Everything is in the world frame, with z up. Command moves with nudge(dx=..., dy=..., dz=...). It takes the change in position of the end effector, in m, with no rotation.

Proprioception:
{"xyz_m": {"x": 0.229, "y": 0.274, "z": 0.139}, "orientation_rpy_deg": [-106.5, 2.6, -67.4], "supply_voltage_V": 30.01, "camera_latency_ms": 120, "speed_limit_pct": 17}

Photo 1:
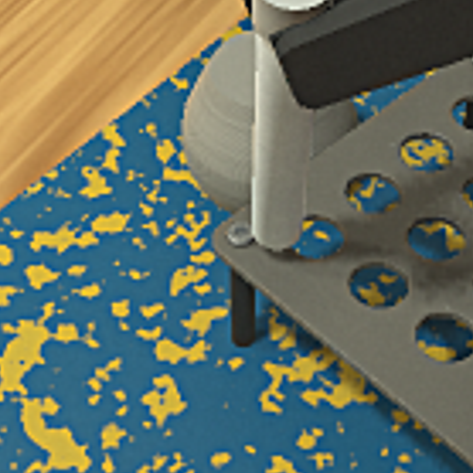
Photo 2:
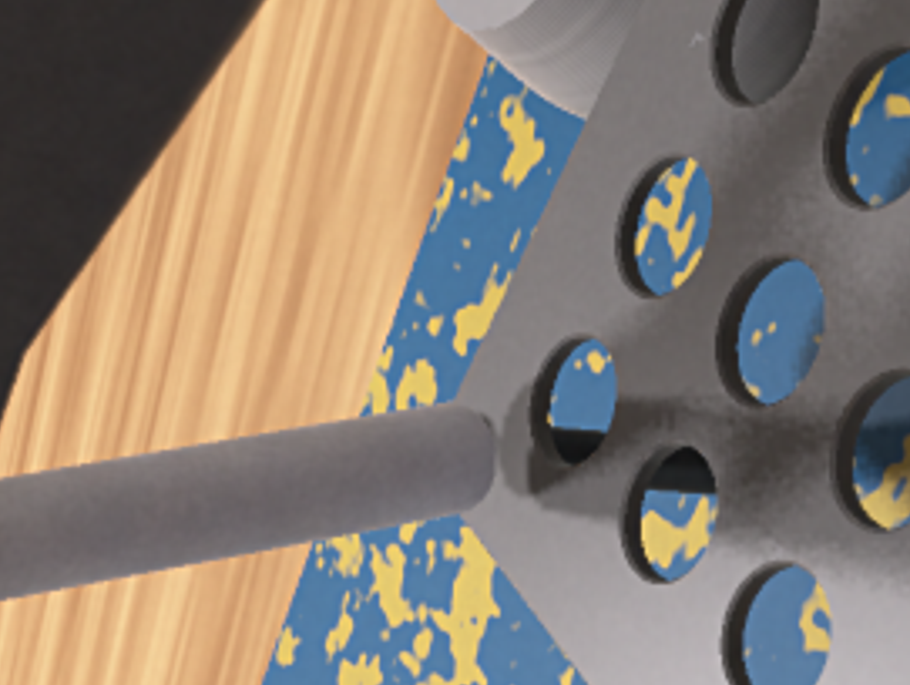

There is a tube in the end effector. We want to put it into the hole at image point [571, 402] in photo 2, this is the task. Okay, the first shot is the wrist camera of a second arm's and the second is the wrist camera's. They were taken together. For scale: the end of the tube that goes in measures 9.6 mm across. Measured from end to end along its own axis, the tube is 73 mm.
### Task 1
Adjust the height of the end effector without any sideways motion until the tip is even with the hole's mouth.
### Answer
nudge(dx=0.000, dy=0.000, dz=-0.005)
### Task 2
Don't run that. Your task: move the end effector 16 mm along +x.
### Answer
nudge(dx=0.016, dy=0.000, dz=0.000)
